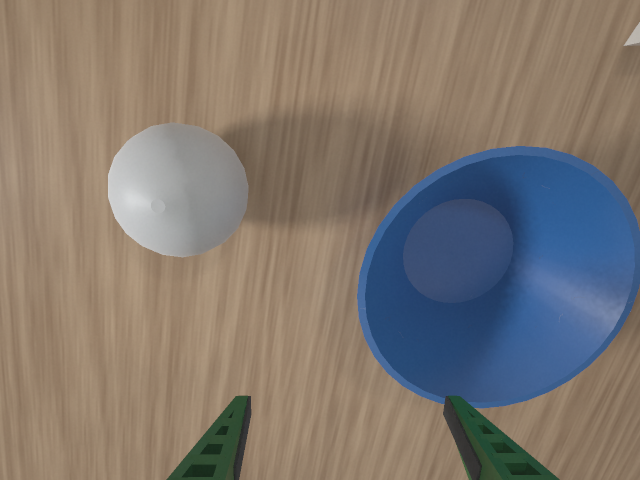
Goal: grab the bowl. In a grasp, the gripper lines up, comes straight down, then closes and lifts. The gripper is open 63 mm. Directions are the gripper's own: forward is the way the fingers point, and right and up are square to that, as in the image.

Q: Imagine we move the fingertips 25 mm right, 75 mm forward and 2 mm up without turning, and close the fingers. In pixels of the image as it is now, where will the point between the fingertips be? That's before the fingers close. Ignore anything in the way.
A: (383, 296)

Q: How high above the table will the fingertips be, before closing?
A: 31 mm

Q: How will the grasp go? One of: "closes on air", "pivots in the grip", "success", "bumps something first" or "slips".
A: pivots in the grip
